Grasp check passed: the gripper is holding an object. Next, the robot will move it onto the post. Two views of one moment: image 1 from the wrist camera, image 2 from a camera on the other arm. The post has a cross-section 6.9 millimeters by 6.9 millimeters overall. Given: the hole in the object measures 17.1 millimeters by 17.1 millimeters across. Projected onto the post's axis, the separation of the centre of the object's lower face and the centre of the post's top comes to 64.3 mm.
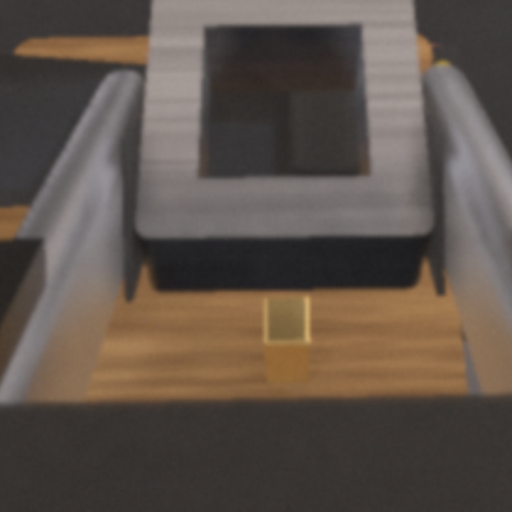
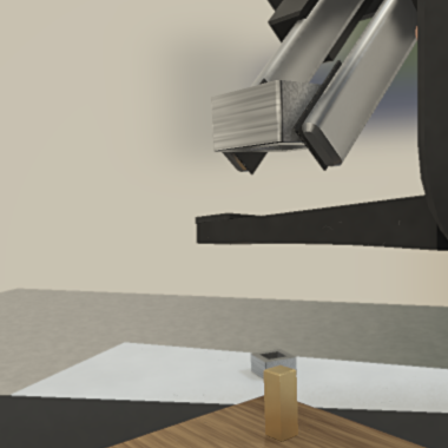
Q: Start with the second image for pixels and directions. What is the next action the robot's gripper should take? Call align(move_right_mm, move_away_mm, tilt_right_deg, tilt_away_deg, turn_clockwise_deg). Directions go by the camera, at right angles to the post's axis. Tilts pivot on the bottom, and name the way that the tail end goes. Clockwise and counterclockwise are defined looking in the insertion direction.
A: align(-2.5, -2.4, 0, 0, 0)
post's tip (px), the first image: (286, 319)
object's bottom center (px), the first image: (283, 161)
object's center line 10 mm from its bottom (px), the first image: (283, 120)
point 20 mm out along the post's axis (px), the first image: (285, 272)
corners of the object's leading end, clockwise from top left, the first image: (164, 49), (400, 47), (421, 290), (147, 293)
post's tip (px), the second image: (279, 369)
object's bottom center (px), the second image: (282, 147)
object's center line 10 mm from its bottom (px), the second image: (280, 111)
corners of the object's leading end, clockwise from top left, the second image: (211, 151), (280, 142), (354, 143), (283, 152)
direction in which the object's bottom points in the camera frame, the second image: [0.05, 0.99, 0.14]
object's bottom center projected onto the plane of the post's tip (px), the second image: (288, 366)
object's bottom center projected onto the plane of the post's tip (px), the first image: (287, 343)
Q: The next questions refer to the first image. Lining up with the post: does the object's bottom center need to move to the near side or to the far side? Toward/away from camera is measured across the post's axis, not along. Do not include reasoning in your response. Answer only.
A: far side
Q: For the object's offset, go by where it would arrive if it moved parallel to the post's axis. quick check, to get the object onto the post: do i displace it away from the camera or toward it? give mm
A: away from the camera, 3 mm
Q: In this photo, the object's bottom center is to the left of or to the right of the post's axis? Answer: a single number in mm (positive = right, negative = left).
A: 0
